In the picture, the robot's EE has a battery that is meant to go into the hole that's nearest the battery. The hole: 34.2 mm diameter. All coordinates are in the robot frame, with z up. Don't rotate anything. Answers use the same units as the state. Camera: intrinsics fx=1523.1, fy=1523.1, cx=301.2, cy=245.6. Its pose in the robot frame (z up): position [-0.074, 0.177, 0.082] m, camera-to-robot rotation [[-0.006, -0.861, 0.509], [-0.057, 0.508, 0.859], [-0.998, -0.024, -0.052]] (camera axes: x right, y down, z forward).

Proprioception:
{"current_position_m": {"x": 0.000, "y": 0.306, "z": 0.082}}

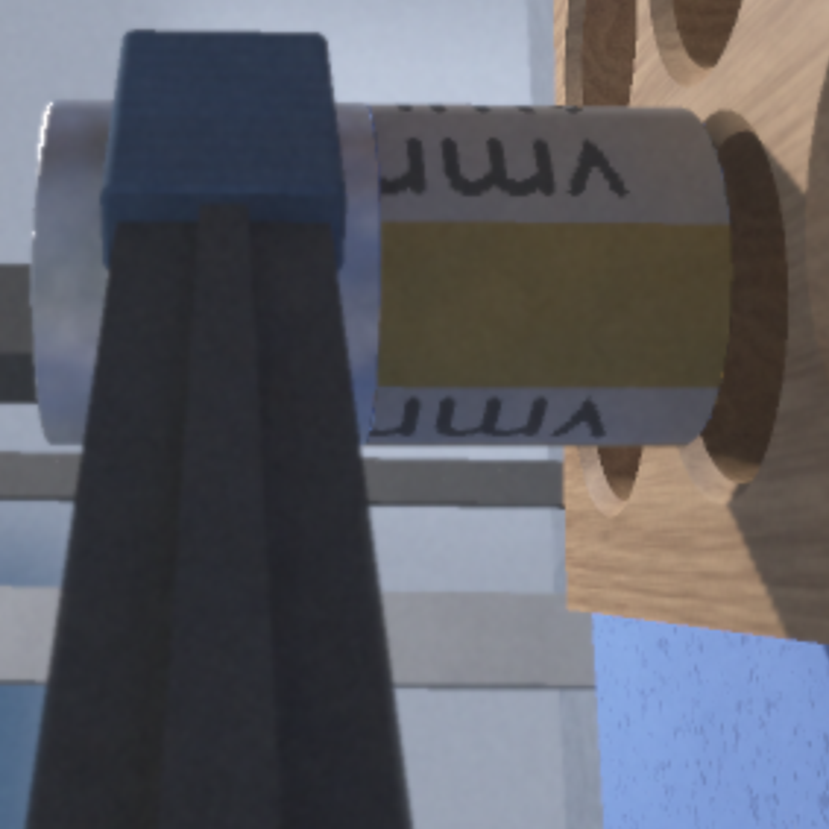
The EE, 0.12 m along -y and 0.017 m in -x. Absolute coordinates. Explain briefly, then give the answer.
Now at {"x": 0.000, "y": 0.306, "z": 0.082}
Move by {"x": -0.017, "y": -0.120, "z": 0.000}
x: 0.000 - 0.017 = -0.017
y: 0.306 - 0.120 = 0.186
z: 0.082 + 0.000 = 0.082
Answer: {"x": -0.017, "y": 0.186, "z": 0.082}
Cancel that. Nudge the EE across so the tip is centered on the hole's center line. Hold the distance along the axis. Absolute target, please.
{"x": -0.003, "y": 0.307, "z": 0.082}
